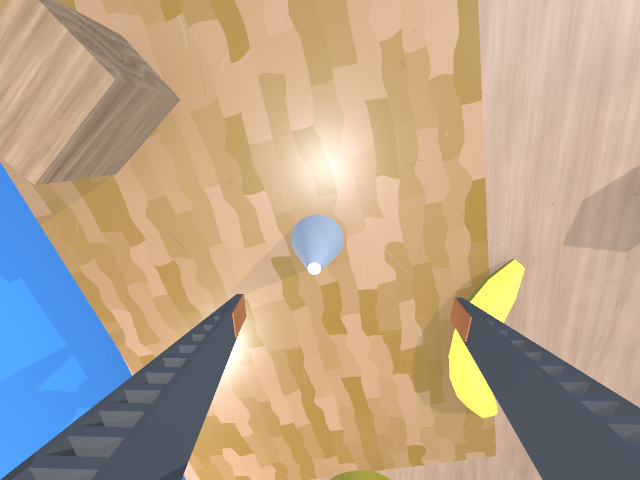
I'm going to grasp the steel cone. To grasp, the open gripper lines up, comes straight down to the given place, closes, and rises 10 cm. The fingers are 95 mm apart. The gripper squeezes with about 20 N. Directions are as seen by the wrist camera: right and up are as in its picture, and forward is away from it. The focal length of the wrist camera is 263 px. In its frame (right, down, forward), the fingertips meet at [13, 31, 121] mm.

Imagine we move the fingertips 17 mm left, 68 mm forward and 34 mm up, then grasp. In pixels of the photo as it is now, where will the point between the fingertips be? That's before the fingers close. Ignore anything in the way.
[313, 235]

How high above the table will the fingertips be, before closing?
33 mm

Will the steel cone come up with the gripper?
No.

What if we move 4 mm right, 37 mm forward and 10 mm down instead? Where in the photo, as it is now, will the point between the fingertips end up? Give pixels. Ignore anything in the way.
[348, 307]

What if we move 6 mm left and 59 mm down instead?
[333, 434]
